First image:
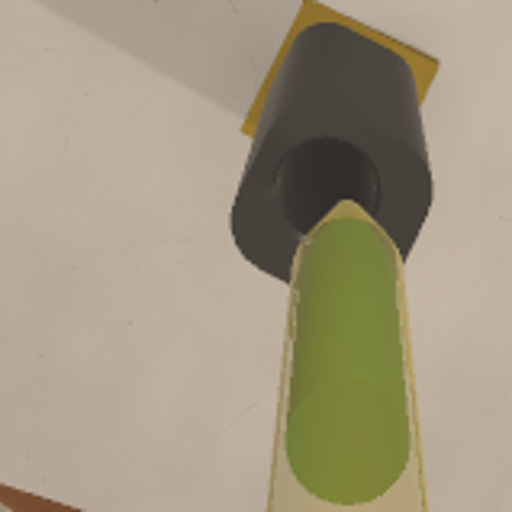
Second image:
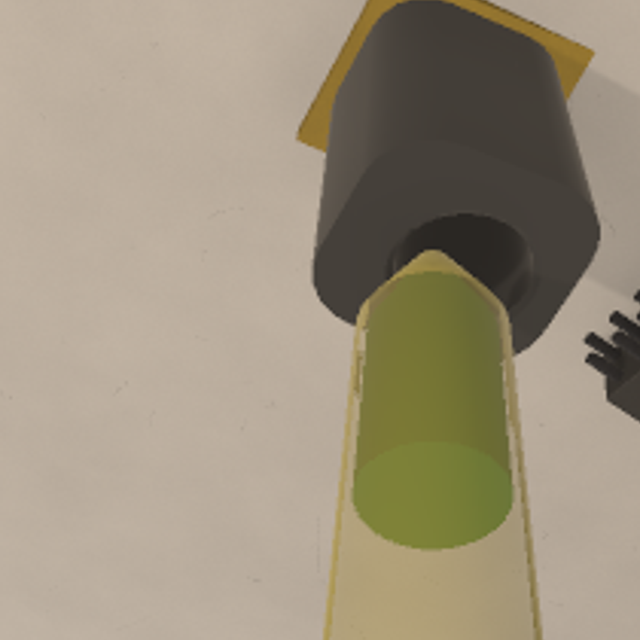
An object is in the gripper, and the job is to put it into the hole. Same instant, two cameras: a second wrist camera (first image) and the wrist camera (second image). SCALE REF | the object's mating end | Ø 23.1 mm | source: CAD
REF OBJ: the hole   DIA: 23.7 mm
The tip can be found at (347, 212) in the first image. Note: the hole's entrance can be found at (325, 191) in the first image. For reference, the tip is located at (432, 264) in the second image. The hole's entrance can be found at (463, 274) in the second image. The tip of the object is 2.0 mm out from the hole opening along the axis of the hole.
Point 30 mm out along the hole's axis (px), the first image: (318, 272)
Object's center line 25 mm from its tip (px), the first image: (347, 288)
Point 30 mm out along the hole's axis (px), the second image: (472, 385)
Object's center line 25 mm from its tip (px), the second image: (432, 349)
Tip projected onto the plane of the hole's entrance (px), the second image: (432, 257)
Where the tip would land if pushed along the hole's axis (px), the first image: (347, 207)
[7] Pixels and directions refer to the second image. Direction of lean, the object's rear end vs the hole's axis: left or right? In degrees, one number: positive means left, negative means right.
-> 1
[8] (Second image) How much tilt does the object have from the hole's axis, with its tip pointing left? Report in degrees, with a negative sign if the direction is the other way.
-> -1
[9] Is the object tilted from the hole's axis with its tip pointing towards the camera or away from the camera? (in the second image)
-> Away
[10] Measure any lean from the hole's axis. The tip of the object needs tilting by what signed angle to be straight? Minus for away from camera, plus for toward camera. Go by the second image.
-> +3°
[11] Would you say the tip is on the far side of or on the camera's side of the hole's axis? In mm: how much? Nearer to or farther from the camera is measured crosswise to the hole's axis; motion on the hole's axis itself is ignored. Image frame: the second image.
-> 3.9 mm to the camera's side
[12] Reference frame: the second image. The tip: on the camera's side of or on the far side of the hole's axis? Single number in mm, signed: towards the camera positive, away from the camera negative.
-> 3.9
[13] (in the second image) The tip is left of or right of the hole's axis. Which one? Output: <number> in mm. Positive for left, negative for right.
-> 5.0
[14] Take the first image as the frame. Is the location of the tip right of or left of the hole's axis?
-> Right
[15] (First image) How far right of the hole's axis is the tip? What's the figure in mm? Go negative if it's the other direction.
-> 5.4
